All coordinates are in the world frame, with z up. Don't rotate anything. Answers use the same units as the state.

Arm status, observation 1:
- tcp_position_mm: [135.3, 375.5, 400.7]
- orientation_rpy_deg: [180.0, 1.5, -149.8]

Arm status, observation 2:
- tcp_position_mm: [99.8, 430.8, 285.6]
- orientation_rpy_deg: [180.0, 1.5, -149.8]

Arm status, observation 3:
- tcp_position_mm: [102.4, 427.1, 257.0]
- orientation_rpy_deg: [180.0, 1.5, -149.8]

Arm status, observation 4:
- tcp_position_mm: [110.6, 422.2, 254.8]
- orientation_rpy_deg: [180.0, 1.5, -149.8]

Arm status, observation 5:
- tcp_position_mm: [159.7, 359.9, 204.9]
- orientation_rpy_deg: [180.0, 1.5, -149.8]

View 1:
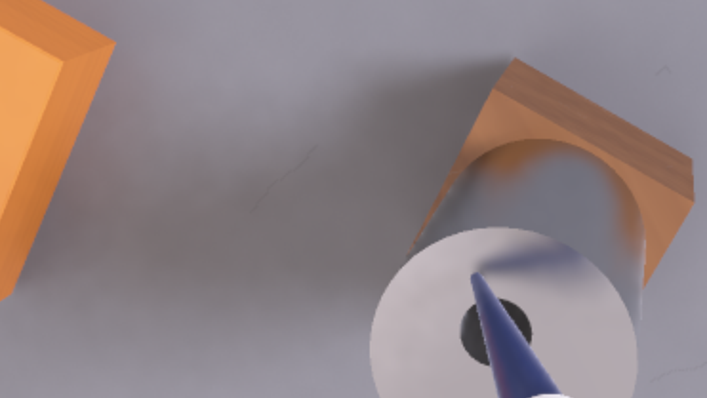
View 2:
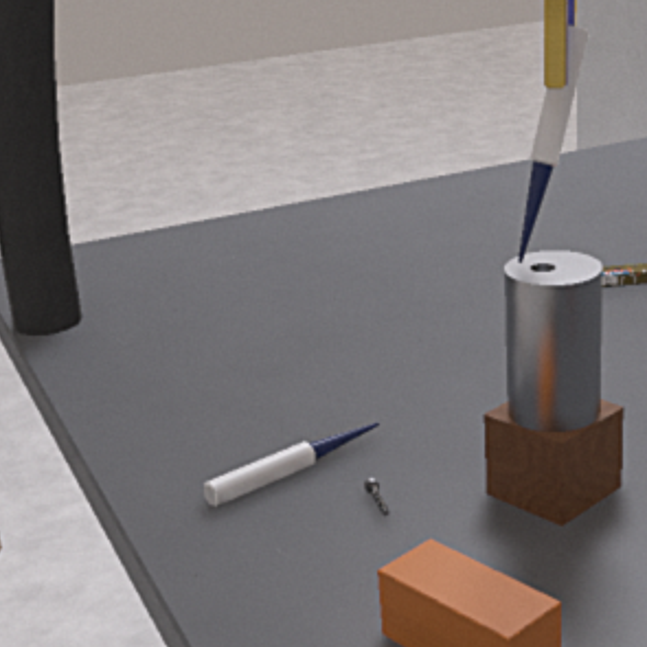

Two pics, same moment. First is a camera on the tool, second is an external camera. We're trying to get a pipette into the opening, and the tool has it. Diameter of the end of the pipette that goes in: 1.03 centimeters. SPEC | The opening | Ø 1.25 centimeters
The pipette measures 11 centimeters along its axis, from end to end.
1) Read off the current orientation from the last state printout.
[180.0, 1.5, -149.8]
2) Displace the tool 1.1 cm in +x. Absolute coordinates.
[170.7, 359.9, 204.9]
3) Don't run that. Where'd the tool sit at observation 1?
[135.3, 375.5, 400.7]
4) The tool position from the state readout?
[159.7, 359.9, 204.9]
